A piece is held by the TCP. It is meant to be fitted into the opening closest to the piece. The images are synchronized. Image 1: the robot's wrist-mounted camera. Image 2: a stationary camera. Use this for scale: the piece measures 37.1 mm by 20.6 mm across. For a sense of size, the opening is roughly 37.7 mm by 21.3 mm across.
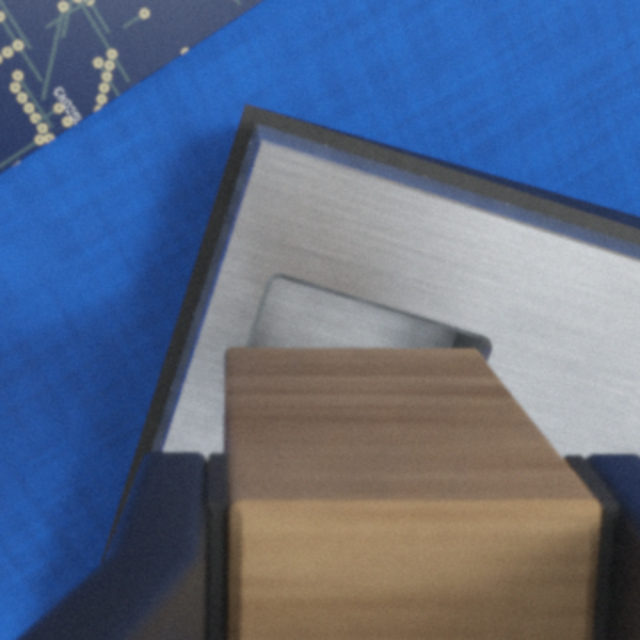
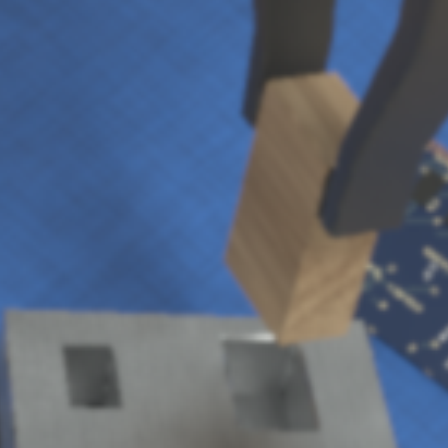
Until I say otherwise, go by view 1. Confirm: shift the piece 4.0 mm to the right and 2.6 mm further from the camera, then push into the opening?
No. Turn the piece 17° clockwise, as seen from its back end. Then make that move, and guide it straight in.
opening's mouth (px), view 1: (362, 369)
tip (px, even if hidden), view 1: (350, 413)
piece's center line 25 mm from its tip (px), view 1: (370, 472)
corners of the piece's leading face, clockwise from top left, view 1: (232, 352), (470, 353), (464, 473), (230, 473)
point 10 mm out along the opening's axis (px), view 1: (369, 387)
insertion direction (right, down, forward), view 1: [-0.06, -0.20, 0.98]
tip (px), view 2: (283, 299)
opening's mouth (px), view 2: (269, 382)
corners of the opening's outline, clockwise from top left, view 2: (222, 336), (296, 338), (317, 429), (240, 427)
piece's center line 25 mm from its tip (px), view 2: (302, 228)
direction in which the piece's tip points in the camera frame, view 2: [-0.04, 0.73, 0.68]
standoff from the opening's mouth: 26.4 mm
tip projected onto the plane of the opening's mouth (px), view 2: (266, 370)
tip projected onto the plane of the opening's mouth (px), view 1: (334, 362)
